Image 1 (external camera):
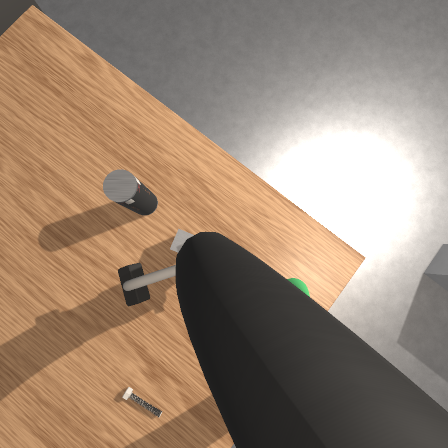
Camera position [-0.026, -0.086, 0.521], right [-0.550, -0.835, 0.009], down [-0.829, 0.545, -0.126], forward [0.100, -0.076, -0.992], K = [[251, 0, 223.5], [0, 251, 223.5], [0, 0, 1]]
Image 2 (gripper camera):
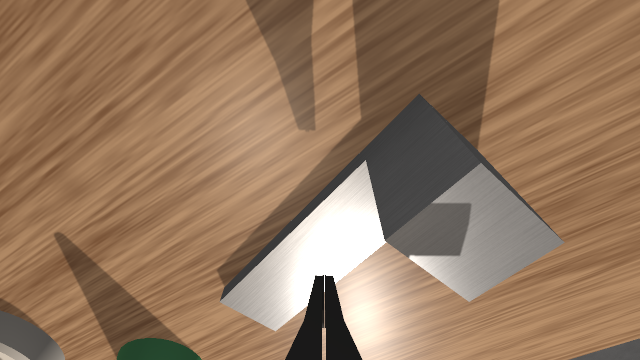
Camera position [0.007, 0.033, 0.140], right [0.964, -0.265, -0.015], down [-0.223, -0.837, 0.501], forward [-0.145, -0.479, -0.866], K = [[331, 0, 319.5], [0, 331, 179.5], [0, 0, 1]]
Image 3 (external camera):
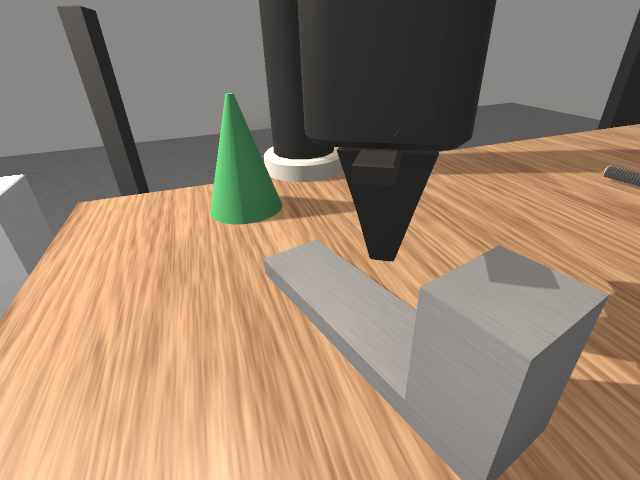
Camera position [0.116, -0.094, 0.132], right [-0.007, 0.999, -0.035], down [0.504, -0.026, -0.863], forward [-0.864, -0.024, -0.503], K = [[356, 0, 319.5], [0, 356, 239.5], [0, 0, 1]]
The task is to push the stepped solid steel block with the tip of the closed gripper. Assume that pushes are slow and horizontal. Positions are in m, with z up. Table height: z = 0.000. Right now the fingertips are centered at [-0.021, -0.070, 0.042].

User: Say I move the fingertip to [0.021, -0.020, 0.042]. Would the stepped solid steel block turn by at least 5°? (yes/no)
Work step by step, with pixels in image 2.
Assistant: The push goes from [324, 283] to [409, 156].
In image 2, it goes mostly up.
The center of mass is at [381, 216]. Projected to the push's height, it's at [389, 247].
The push's line passes left of the center of mass.
Pushing up, left of the center of mass, turns it clockwise.
Answer: yes

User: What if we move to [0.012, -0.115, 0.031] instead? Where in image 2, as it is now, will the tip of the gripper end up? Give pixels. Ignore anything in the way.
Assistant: [410, 316]

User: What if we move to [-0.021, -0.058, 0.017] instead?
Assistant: [317, 224]

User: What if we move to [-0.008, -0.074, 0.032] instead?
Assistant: [354, 267]

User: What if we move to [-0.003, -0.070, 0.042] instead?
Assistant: [366, 275]
